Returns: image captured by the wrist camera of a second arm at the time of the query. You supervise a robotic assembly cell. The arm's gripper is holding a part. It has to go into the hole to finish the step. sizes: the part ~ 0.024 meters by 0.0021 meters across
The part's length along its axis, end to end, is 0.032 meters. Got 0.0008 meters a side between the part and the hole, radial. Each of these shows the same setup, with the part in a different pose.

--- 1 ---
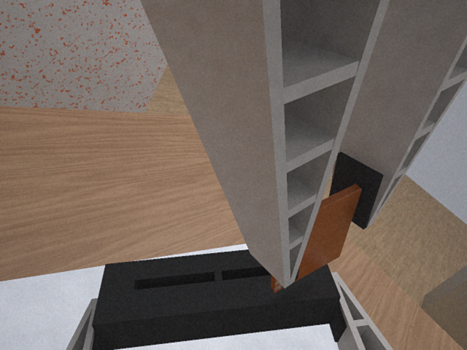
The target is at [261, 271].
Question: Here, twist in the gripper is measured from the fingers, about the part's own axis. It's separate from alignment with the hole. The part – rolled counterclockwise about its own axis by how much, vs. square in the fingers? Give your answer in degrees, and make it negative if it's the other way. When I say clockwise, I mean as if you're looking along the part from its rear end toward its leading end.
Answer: -9

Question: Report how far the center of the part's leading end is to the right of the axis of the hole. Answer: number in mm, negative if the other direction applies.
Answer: 13.8

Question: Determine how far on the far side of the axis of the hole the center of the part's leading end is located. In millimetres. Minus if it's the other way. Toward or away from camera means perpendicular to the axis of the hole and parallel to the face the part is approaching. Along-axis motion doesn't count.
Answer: -1.3

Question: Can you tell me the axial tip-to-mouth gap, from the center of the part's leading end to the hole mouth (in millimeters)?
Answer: 5.3

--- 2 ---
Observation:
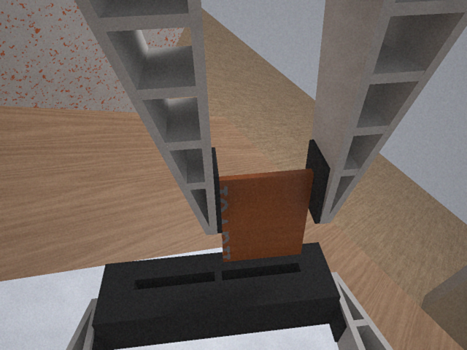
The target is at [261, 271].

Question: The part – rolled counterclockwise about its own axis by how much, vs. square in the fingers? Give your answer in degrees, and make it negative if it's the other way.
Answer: 0

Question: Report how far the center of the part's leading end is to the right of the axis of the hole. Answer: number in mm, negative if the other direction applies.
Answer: 0.0

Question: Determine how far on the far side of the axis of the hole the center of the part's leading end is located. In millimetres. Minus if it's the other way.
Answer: 0.0

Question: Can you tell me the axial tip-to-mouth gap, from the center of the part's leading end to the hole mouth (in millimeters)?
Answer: 8.0

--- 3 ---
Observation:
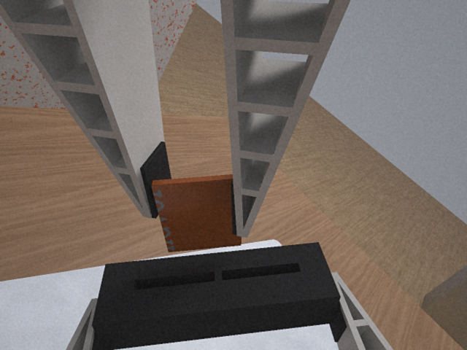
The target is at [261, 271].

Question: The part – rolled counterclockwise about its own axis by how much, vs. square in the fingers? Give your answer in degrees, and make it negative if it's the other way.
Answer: 22

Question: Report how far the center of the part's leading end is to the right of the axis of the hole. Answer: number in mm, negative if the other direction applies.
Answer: -18.1

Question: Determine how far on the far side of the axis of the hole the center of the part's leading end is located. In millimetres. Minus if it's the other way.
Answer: 7.1

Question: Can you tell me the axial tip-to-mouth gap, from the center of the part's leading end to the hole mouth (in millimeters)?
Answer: 4.7
